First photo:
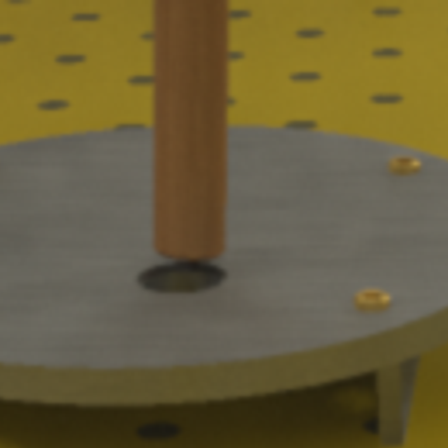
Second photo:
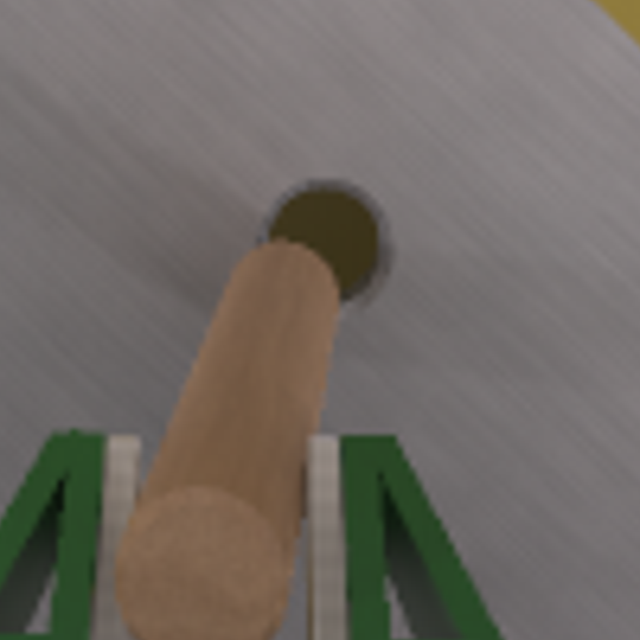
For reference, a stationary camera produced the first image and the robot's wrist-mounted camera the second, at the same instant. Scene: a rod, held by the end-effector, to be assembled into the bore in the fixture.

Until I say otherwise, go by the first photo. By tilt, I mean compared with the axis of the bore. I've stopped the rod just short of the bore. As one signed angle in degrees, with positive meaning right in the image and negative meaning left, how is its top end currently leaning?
5°
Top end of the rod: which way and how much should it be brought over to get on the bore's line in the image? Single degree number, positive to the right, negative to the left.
-5°
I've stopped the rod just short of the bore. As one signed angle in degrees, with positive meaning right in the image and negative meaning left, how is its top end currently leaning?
5°
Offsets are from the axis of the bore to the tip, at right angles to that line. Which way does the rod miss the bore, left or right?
right
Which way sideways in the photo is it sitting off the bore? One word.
right
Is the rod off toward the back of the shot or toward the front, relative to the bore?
Toward the back
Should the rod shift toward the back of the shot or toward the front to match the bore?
Toward the front
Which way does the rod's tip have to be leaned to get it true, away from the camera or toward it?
Away
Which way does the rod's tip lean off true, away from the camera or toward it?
Toward
